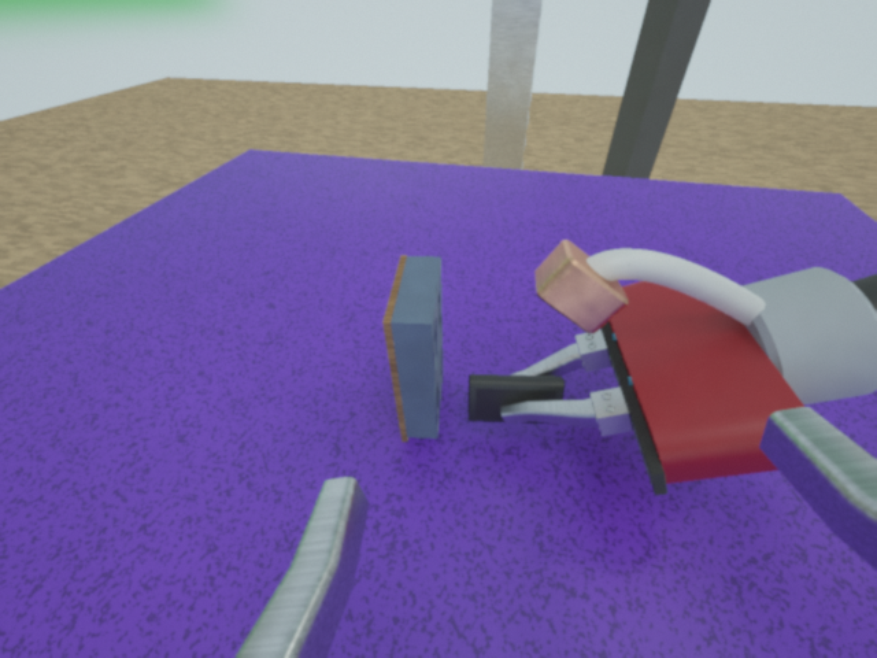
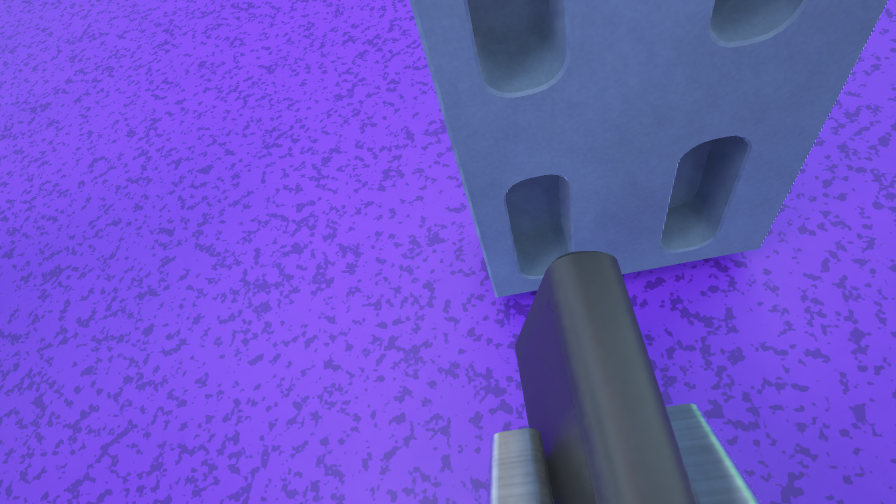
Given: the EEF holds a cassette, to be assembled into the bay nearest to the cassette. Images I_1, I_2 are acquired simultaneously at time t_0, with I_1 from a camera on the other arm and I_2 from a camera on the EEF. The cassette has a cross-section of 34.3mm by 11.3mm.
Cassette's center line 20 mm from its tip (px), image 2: [586, 419]
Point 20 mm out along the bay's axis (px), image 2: [563, 321]
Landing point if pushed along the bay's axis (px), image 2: [537, 214]
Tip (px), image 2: [559, 305]
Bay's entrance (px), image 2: [542, 233]

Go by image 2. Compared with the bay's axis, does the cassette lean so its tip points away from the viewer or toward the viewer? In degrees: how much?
1 degree away

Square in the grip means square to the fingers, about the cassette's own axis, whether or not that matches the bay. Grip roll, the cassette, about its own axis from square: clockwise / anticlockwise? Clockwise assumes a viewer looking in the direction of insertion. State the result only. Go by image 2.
Clockwise
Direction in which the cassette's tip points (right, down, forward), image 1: [-1.00, -0.02, 0.06]
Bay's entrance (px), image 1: [438, 402]
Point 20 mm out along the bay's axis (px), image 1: [467, 403]

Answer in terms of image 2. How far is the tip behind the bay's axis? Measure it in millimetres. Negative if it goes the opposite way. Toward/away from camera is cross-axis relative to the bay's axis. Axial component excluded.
-6.8

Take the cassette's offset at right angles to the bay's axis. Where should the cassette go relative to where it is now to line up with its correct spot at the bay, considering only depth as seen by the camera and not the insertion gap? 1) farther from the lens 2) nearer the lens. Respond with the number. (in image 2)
1
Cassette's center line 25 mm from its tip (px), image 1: [506, 399]

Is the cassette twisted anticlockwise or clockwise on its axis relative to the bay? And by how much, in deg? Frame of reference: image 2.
17 degrees clockwise

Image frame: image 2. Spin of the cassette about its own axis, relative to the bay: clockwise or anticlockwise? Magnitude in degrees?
17 degrees clockwise
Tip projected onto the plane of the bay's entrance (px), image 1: [438, 396]
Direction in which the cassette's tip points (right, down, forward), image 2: [-0.09, -0.82, 0.57]
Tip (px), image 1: [468, 397]
